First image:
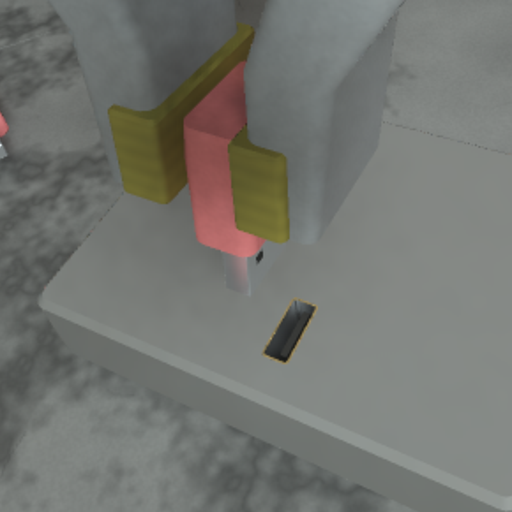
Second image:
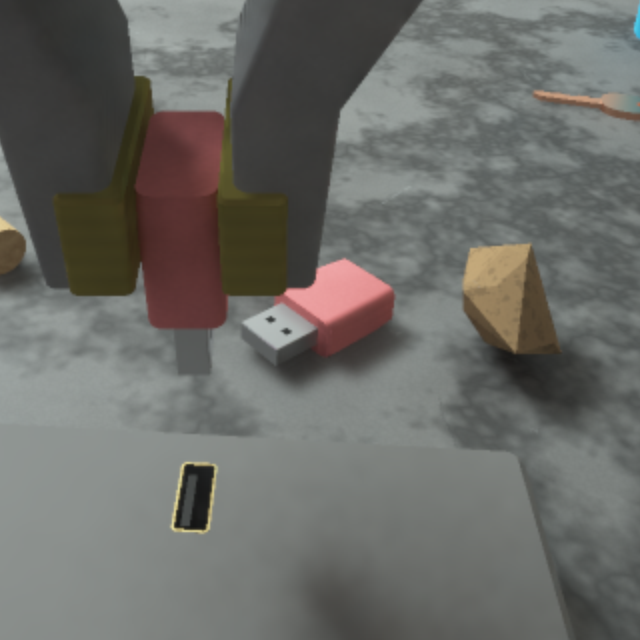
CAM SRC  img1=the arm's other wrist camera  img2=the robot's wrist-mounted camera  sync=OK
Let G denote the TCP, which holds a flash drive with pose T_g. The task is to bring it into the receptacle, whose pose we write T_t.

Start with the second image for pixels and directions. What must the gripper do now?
Swing the flash drive's top 3° to the right and 9° further from the camera, pivoting on its tip. Move the flash drive 4 mm nearer to the camera. Then guide it straight in.
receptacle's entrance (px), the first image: (290, 330)
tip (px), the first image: (256, 266)
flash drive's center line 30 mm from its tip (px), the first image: (244, 115)
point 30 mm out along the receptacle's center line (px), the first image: (263, 231)
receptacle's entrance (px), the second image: (195, 496)
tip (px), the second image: (197, 342)
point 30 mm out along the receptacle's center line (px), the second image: (194, 335)
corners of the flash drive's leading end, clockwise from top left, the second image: (185, 311), (216, 311), (210, 376), (177, 376)
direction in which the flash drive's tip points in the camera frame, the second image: [0.00, 0.81, 0.59]
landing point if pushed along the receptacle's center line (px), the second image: (197, 476)
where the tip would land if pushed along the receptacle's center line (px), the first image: (281, 347)
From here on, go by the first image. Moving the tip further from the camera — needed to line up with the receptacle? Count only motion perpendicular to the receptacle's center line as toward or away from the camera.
yes
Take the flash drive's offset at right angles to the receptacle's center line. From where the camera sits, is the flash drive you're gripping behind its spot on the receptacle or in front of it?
In front
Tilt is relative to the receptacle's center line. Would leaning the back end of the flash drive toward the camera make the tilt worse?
No
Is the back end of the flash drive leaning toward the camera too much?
No
